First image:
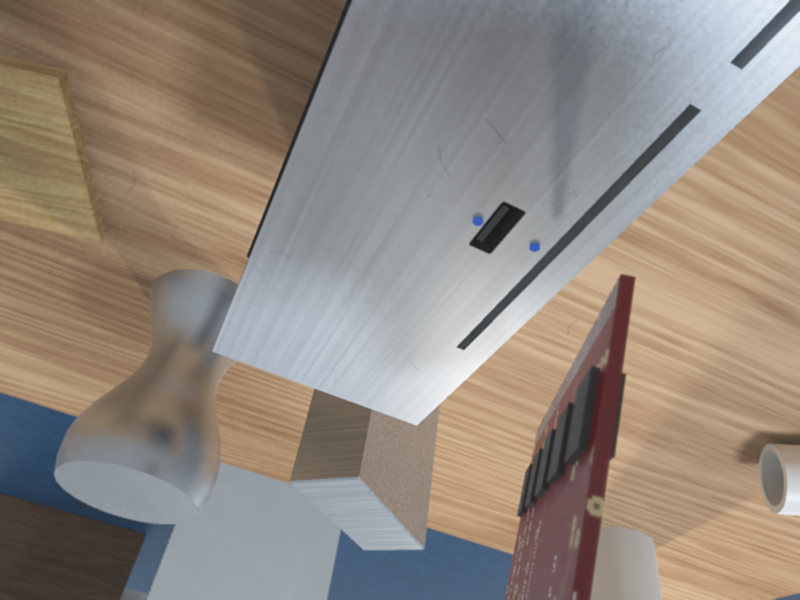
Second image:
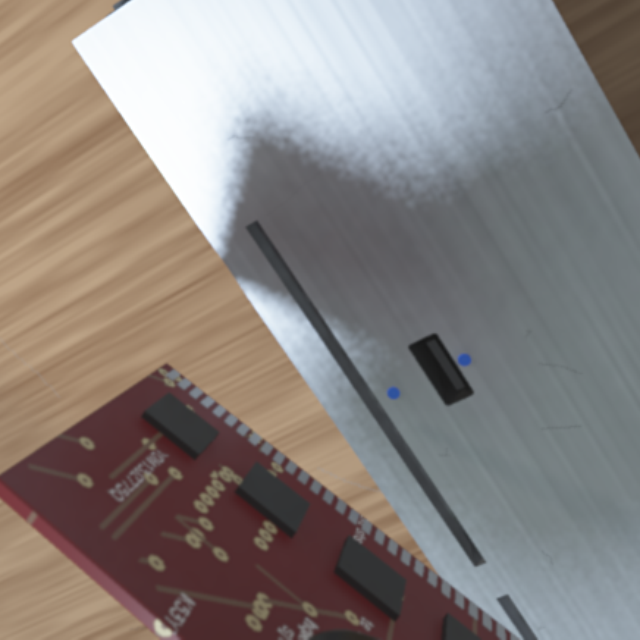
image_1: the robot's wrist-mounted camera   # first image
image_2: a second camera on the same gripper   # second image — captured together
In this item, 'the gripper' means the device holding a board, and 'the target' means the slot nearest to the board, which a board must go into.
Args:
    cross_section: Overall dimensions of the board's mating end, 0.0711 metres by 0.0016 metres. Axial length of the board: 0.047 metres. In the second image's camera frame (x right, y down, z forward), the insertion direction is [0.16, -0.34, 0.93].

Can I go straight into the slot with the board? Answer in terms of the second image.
Not yet. Tilt the board's rear end 8° right and 17° away from the camera, pivoting on its leading end. Turn it 26° clockwise, as seen from its rear end. Move the board 0.9 mm right and 1.8 mm towards the camera. Then guide it straight in.
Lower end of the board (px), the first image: x=570, y=377
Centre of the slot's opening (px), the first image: x=551, y=254
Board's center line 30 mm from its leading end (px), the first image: x=535, y=576
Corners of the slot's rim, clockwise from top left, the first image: x=685, y=108, x=697, y=114, x=465, y=348, x=457, y=345
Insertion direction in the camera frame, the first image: [0.13, -0.74, 0.66]
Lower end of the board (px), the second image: x=375, y=532
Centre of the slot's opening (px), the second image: x=371, y=402
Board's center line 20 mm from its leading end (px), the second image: x=355, y=604
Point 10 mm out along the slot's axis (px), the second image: x=374, y=439
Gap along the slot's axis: 28.4 mm
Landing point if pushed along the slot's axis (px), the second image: x=366, y=412
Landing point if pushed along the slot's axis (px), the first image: x=563, y=253
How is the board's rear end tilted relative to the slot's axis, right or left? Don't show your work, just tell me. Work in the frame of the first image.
Left
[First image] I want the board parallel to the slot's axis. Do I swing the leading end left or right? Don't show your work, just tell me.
Left
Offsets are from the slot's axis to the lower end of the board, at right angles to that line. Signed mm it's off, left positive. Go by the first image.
-2.0 mm
